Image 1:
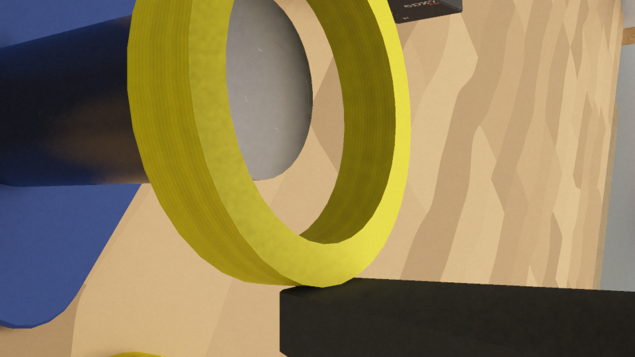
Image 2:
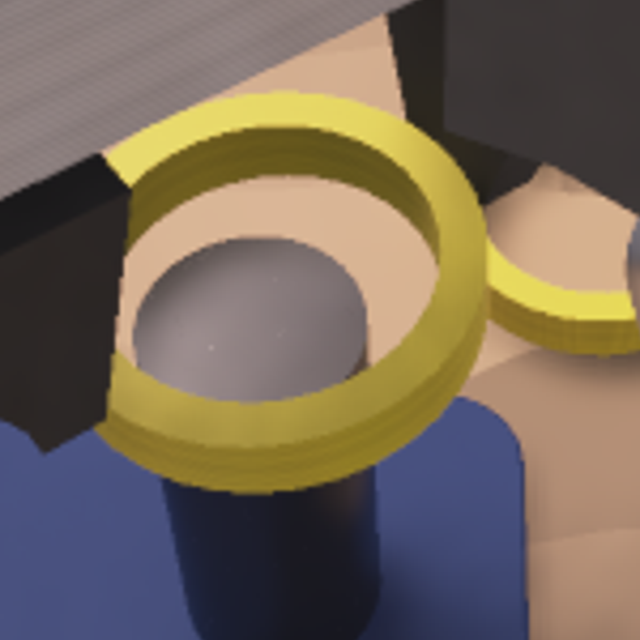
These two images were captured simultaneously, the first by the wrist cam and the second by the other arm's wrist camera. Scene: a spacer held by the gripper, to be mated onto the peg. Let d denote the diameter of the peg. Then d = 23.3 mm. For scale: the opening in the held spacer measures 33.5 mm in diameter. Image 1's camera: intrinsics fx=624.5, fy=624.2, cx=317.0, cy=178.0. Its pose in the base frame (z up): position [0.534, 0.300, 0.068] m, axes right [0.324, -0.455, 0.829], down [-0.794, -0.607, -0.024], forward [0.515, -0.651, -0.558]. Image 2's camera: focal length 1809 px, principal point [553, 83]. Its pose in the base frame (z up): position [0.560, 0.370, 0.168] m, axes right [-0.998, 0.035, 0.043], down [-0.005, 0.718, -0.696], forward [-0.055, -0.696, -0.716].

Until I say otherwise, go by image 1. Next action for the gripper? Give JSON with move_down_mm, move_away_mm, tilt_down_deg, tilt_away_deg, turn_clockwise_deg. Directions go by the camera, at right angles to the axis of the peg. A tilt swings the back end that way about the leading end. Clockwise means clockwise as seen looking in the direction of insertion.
{"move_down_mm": -2.3, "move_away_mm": 1.2, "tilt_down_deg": 2, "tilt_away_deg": 0, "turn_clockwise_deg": 0}
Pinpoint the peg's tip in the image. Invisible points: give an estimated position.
[259, 85]
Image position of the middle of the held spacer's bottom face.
[270, 102]
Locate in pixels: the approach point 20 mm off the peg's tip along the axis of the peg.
[407, 64]
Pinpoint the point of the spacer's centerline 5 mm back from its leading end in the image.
[304, 97]
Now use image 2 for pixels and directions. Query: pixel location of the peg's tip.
[251, 326]
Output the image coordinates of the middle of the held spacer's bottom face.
[274, 304]
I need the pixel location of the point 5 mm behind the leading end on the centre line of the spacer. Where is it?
[269, 274]
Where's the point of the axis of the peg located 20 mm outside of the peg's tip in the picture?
[234, 195]
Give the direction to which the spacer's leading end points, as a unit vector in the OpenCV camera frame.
[-0.02, 0.68, 0.73]
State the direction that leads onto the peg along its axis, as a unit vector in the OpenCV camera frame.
[-0.04, 0.70, 0.72]
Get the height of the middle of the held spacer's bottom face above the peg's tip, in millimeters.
2.3 mm
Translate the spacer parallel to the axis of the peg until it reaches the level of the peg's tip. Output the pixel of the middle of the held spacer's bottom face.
[276, 318]
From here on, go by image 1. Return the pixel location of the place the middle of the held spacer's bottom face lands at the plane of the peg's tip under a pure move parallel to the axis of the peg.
[255, 104]
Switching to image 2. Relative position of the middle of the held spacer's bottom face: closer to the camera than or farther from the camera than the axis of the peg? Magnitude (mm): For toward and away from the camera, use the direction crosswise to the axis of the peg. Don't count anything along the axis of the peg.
Farther, 0.5 mm
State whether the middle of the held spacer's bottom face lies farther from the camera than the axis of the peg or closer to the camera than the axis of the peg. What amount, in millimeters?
Farther, 0.5 mm
